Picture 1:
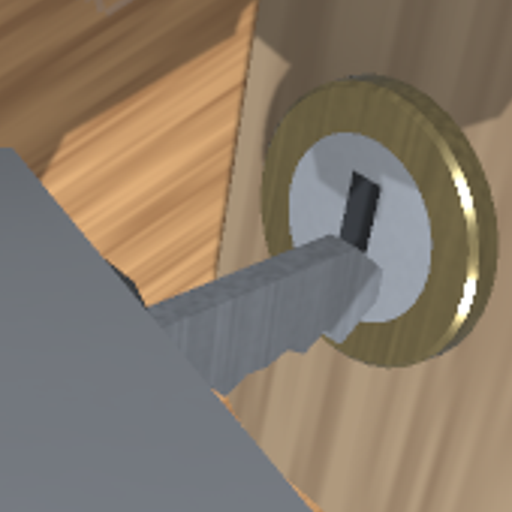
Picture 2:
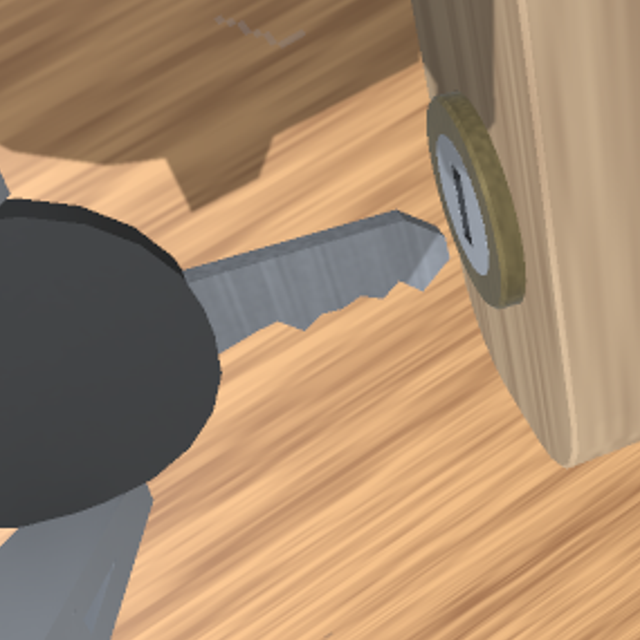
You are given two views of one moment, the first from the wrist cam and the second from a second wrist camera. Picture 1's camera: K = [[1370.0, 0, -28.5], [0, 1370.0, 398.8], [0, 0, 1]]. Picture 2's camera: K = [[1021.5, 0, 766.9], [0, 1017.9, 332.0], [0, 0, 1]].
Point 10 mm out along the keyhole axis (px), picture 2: (352, 233)
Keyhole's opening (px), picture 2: (462, 206)
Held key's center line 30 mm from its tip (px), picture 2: (60, 358)

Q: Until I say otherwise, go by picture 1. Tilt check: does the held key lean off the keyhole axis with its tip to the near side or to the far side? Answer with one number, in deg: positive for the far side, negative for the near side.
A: 1.5
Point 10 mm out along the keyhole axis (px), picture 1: (245, 265)
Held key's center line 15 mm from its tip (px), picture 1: (197, 349)
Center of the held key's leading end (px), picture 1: (367, 277)
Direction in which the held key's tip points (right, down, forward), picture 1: [0.83, -0.34, 0.45]
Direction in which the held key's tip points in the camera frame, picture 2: [0.83, -0.34, 0.45]
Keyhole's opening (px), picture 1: (356, 229)
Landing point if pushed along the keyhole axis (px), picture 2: (479, 232)

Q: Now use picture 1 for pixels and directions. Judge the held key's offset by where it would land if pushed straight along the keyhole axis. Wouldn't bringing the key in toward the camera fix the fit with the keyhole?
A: No

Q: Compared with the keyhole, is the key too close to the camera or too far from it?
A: Too close
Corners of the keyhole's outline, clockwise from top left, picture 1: (353, 169), (382, 186), (358, 286), (332, 268)

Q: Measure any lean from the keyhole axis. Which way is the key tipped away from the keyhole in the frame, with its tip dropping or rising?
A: rising

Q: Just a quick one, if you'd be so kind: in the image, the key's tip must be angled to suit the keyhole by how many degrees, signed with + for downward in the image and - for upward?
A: +2.6°
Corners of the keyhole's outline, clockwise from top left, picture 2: (450, 161), (460, 174), (473, 248), (464, 235)
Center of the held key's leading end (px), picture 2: (443, 242)
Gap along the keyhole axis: 3 mm
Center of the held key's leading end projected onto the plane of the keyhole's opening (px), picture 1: (403, 264)
